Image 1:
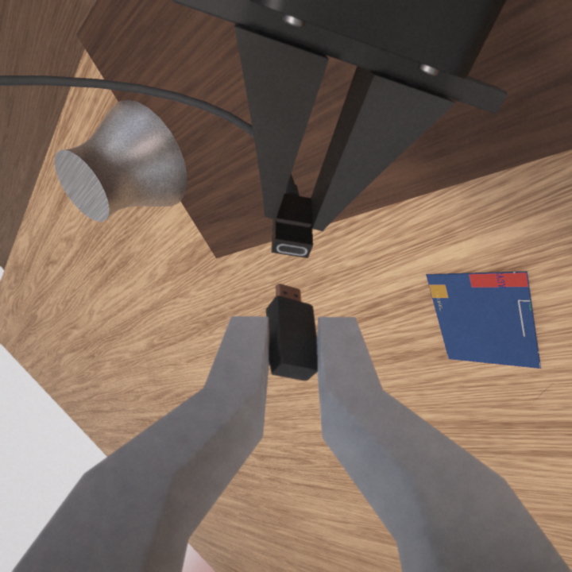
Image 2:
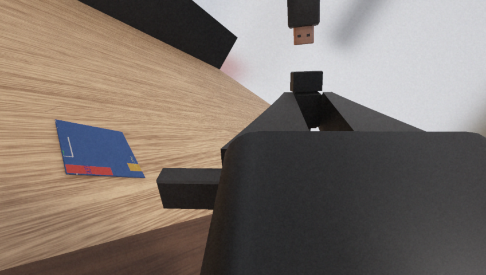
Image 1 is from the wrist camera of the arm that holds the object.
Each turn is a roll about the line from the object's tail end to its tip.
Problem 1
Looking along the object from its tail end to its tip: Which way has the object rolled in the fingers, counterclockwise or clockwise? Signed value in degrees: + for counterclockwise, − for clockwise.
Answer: -28

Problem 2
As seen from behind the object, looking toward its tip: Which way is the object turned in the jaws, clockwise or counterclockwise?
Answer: clockwise

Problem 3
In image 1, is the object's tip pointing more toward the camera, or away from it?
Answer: away
